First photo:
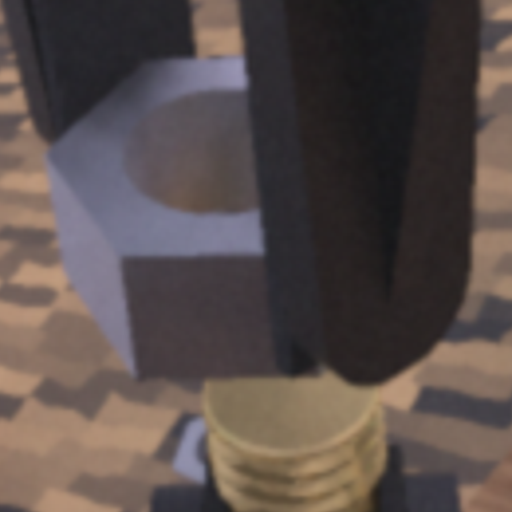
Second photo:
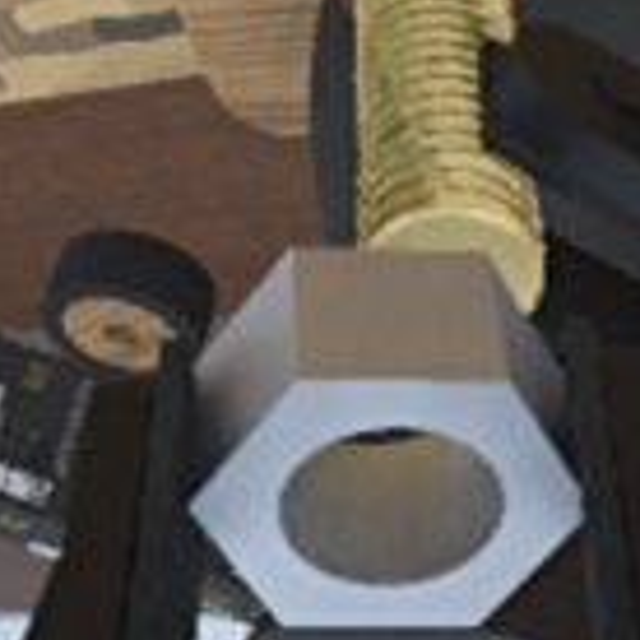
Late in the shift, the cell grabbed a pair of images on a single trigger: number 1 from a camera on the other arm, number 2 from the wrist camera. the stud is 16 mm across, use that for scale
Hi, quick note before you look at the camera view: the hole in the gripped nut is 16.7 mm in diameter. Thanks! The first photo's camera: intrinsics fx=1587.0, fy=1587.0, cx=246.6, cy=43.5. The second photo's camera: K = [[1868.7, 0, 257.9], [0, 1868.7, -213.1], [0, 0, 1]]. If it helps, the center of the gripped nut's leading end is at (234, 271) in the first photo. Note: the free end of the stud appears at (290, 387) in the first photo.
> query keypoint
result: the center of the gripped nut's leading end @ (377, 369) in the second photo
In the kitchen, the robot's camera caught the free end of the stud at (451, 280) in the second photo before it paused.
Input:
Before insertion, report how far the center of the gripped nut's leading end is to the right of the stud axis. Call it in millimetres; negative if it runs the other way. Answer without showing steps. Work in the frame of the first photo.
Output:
-4

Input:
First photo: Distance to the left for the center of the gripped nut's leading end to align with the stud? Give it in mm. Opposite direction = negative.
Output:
-4

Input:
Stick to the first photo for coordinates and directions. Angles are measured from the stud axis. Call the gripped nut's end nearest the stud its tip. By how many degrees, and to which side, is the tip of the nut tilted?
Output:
2° to the left

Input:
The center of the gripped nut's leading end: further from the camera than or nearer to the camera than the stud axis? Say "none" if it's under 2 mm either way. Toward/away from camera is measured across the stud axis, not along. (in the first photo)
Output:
further

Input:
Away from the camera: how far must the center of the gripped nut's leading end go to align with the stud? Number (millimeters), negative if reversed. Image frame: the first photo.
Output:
-5

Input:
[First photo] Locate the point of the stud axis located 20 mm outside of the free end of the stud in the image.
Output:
(269, 203)

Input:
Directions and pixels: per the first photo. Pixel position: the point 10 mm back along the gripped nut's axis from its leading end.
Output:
(226, 182)

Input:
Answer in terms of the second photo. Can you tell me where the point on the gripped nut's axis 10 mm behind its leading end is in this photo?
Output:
(387, 470)

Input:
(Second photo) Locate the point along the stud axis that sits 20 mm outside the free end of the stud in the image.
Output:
(463, 473)

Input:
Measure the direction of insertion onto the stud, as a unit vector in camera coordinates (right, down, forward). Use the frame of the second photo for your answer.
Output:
[0.04, -0.48, 0.88]

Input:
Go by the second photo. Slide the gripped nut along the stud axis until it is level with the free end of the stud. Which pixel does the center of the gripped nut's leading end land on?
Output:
(375, 286)

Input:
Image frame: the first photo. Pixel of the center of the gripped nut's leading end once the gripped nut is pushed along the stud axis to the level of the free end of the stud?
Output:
(244, 351)
